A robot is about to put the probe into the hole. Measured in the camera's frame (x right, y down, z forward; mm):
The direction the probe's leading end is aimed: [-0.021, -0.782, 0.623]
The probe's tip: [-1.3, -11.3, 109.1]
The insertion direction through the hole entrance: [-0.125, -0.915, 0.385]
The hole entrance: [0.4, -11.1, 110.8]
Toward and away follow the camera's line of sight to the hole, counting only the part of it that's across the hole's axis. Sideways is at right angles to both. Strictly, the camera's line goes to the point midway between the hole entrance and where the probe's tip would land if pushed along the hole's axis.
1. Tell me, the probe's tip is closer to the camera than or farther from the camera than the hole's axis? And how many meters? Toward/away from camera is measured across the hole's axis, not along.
Closer, 0.0018 m
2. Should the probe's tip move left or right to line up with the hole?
Right
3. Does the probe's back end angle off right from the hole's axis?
No
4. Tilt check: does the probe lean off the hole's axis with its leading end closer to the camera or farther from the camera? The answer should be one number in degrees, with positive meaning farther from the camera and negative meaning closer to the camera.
16
